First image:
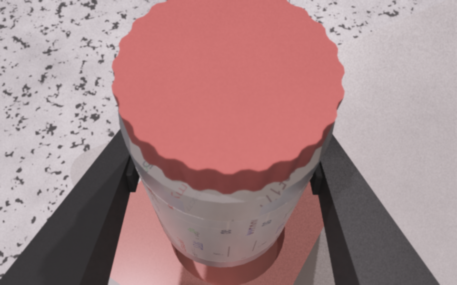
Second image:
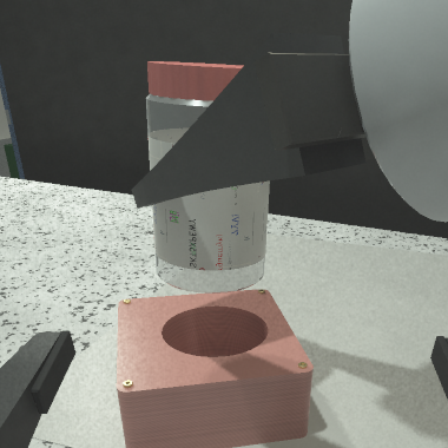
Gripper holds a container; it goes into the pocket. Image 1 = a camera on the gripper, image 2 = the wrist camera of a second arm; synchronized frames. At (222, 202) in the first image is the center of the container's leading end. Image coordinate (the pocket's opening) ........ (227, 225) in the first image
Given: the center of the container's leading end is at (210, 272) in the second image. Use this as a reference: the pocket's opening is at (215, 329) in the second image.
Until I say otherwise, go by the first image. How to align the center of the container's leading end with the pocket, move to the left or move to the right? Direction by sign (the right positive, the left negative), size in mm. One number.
1.9
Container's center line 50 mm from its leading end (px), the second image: (210, 176)
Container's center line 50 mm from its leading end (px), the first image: (225, 154)
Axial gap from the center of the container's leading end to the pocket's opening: 35.1 mm
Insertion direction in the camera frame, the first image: [-0.01, 0.48, 0.88]
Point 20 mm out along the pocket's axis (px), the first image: (227, 213)
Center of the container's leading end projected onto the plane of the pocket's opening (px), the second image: (212, 330)
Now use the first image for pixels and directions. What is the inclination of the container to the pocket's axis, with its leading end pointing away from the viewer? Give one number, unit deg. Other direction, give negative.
1
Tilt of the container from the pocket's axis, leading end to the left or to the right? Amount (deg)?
Left, 1°
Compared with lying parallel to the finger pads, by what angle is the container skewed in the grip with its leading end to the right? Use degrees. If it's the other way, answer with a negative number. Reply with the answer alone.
-1
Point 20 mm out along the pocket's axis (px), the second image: (214, 297)
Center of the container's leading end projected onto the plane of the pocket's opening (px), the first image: (223, 225)
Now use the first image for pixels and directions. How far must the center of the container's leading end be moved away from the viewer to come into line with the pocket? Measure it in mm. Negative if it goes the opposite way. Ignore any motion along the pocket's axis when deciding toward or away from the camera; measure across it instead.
-0.1
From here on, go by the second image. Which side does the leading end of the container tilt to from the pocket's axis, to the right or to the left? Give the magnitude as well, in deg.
Left, 2°
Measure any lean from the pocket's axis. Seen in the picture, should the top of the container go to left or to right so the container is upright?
left
